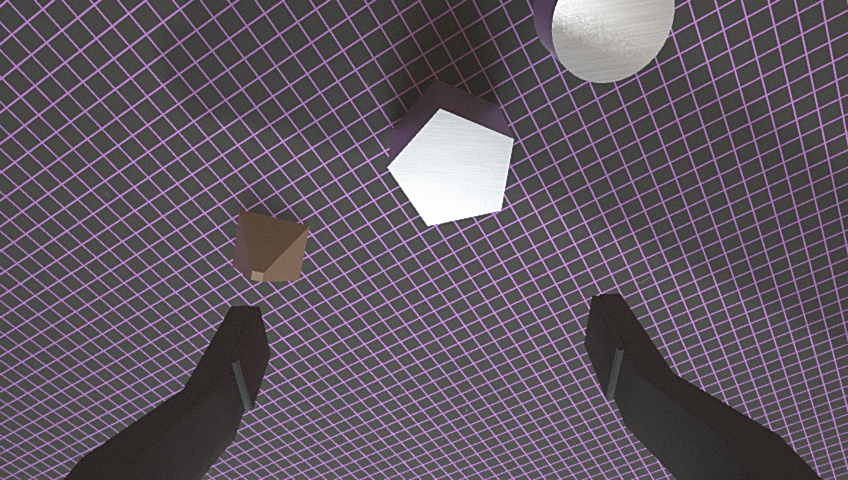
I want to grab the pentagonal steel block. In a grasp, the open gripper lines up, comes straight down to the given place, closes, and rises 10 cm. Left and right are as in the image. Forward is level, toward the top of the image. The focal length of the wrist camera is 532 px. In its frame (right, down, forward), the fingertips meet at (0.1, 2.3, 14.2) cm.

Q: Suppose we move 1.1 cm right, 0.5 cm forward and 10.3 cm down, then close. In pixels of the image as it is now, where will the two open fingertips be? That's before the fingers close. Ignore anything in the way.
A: (348, 160) and (548, 154)

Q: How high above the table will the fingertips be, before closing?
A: 2.6 cm

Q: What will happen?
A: It's held firmly, and lifts cleanly.

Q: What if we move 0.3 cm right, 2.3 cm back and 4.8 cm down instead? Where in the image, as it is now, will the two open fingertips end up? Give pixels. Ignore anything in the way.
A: (315, 290) and (549, 283)

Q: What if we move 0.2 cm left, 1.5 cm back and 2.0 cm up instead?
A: (246, 431) and (590, 419)

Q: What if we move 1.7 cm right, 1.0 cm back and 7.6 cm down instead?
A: (356, 222) and (571, 216)
